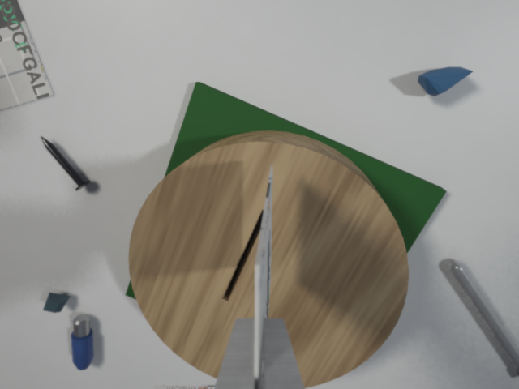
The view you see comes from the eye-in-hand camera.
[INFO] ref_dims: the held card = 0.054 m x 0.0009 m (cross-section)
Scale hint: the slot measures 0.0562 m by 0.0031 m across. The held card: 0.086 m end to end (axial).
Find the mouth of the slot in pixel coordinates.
(244, 258)

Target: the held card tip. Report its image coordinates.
(270, 226)

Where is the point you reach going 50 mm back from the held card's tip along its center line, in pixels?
(265, 289)

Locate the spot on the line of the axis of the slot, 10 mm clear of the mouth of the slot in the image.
(240, 268)

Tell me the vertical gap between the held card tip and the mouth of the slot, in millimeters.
18.8 mm

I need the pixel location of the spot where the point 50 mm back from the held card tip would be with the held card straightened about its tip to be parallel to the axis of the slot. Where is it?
(256, 291)

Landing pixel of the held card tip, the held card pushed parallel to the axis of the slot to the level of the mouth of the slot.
(274, 211)

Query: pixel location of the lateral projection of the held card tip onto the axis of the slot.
(237, 277)

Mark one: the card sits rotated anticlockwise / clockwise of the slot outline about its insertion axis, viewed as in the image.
anticlockwise

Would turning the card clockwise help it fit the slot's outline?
Yes.

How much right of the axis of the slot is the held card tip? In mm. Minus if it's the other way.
8.0

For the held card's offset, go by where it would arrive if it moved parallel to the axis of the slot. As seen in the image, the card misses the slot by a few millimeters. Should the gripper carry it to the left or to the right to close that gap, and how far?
To the left, 8.0 mm

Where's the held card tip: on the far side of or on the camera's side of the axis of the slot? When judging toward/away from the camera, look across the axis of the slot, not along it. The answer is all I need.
camera's side

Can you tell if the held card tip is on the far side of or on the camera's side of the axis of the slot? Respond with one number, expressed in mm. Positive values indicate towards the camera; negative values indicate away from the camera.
29.2

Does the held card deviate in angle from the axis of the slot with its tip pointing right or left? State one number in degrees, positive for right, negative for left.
-2

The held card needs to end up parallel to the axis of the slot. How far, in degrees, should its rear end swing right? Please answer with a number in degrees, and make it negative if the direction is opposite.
-2

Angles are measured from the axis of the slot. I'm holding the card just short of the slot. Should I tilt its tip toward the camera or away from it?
Toward the camera.

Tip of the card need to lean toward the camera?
Yes
